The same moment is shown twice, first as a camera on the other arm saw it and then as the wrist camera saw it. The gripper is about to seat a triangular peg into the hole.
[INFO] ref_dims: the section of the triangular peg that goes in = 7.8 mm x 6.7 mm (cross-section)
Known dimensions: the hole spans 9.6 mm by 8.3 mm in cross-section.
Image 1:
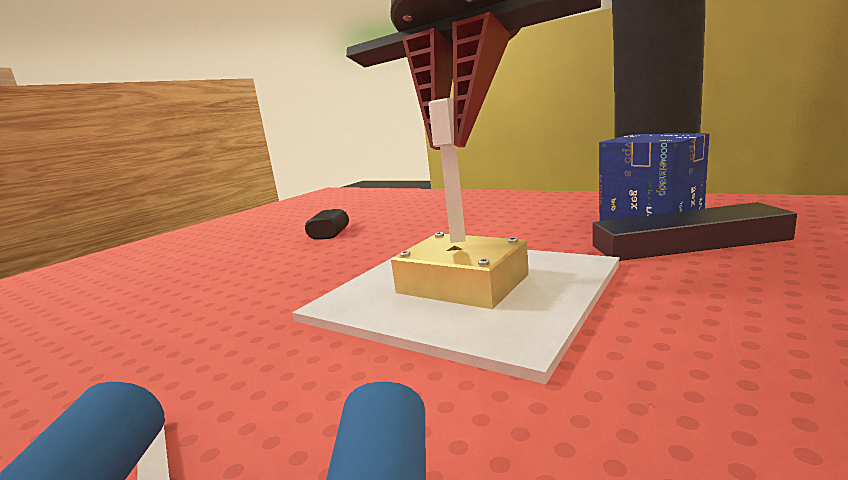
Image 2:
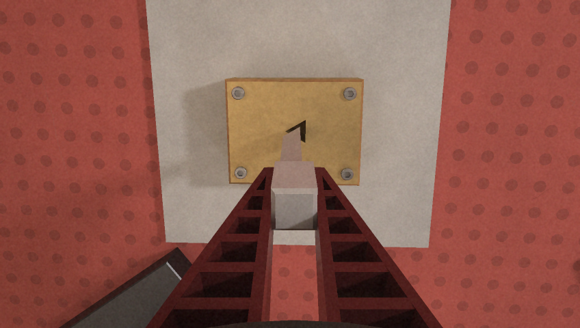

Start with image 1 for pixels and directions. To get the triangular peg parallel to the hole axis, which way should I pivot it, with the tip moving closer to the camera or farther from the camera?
farther
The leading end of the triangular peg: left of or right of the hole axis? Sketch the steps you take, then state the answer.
Tip at (458, 241), hole at (454, 248)
Gap along the axis ≈ 3.7 mm
Pushed straight in, it lands at (458, 248)
Its miss has a component of 4.2 px right
Scale that way ≈ 1.95 px/mm
Offset = 4.2 / 1.95 = 2.2 mm
So: right
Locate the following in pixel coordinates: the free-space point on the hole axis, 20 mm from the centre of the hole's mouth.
(450, 210)
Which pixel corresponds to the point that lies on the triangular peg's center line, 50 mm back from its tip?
(447, 141)
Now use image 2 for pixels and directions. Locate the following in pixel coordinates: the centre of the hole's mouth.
(298, 131)
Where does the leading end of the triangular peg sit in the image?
(294, 136)
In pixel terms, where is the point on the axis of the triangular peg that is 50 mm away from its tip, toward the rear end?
(294, 180)
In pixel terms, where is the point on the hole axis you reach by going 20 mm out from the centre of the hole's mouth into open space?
(297, 141)
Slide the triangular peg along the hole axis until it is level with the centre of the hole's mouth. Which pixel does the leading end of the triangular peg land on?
(294, 134)
